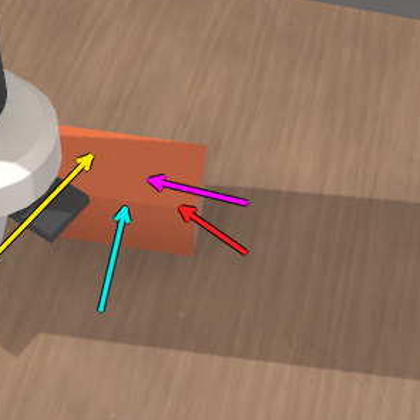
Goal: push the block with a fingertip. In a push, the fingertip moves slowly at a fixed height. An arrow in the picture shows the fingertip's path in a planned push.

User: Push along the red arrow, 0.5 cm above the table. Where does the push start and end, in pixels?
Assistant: From (245, 252) to (181, 208)

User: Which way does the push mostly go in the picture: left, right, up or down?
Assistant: left

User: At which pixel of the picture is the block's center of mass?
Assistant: (126, 190)

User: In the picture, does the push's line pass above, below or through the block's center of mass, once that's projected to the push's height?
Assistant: Above it

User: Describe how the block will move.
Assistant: It slides, and turns counterclockwise by about 10° (seen from above).
